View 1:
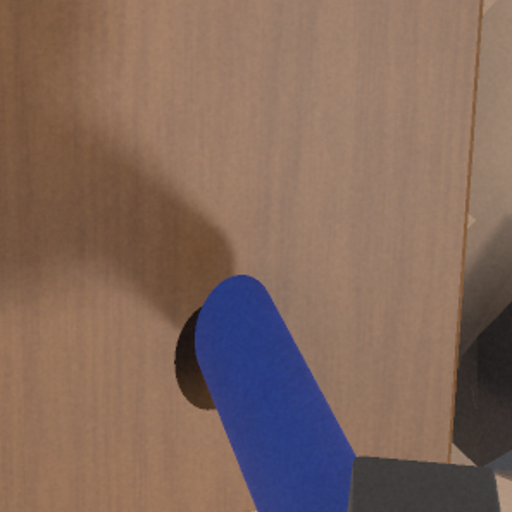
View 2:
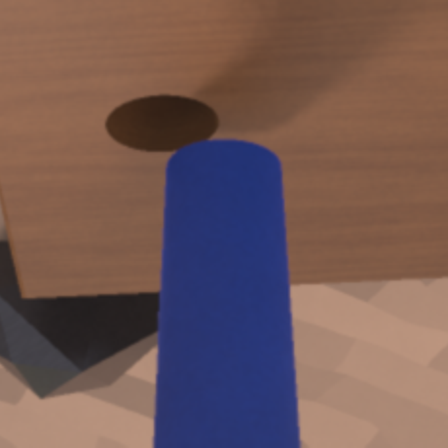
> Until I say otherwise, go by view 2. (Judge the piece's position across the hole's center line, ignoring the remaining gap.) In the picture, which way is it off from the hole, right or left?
right
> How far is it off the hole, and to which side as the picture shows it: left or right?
7.8 mm to the right
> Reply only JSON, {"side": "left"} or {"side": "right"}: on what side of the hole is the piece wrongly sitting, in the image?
{"side": "right"}
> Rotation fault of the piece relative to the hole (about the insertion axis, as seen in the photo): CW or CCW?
CW
